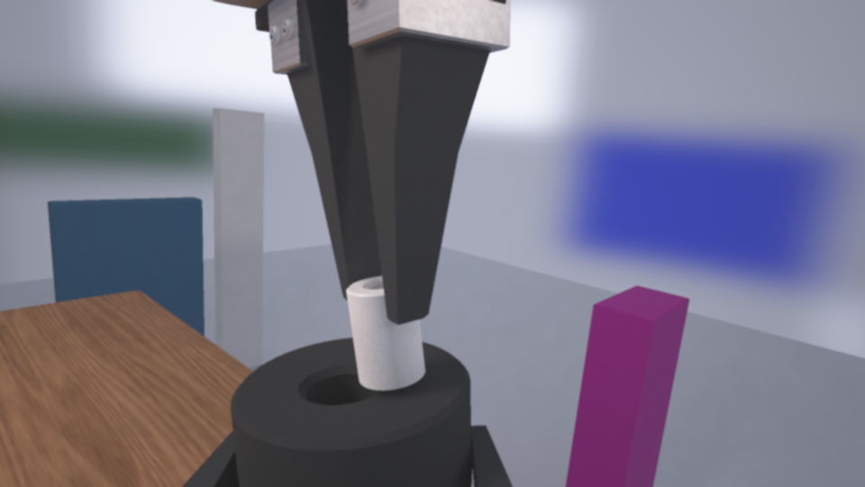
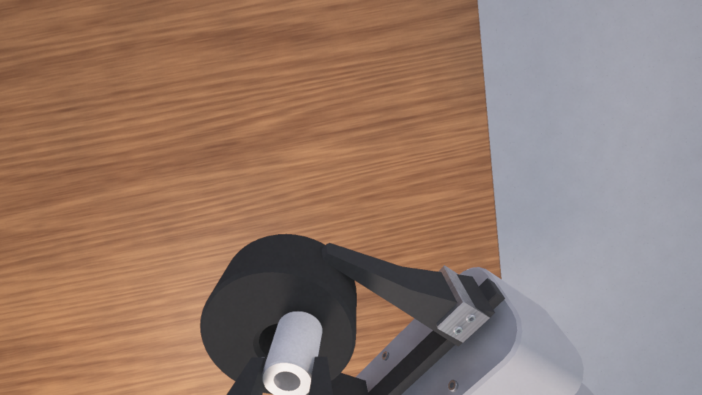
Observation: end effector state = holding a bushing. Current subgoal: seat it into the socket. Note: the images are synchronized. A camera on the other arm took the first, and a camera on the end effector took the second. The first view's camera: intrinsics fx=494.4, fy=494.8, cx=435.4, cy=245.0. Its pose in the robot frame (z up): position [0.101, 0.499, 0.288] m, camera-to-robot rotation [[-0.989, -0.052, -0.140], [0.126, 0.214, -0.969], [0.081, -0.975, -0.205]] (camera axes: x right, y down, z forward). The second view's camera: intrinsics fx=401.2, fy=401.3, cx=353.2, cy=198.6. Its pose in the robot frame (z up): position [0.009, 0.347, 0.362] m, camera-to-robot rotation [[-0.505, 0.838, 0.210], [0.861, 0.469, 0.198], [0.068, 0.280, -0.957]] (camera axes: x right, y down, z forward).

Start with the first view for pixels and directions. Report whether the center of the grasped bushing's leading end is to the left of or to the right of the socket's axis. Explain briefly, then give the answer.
Leading end at (392, 374), socket at (342, 383)
Gap along the axis ≈ 2.3 mm
Pushed straight in, it lands at (392, 382)
Its miss has a component of 49.8 px to the right
Scale that way ≈ 3.95 px/mm
Offset = 49.8 / 3.95 = 12.6 mm
Final answer: right
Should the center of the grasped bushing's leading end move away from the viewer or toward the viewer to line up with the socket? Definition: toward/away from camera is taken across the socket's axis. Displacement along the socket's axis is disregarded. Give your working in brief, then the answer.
The first view: leading end at (392, 374), socket at (342, 383)
The second view: leading end at (299, 329), socket at (281, 346)
Let g be the gap along the axis, d the offset away from the first view's camera, and s the offset to the right in the first view
s ≈ 12.6 mm
In the first view it looks 0.8 mm out along the axis: 0.9 g + 0.43 d - 0.02 s = 0.8
In the second view it looks 5.1 mm across the axis (right is positive): -0.97 d + 0.23 s = 5.1
Solving: g = 2.3 mm, d = -2.3 mm
Final answer: away
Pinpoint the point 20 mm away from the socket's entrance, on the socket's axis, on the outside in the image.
(337, 308)
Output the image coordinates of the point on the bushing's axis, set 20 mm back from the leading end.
(382, 299)
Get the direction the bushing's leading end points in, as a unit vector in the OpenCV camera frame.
[0.10, 0.98, 0.19]
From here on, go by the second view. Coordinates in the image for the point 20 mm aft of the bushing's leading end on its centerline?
(289, 371)
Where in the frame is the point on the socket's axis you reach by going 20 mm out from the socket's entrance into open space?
(270, 386)
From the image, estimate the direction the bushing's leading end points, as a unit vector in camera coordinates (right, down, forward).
[0.05, -0.41, 0.91]
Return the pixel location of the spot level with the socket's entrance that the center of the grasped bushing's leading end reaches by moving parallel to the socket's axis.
(300, 325)
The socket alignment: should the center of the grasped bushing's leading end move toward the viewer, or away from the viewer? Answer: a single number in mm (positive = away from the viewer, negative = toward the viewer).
11.6
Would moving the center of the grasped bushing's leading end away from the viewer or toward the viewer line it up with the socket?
away
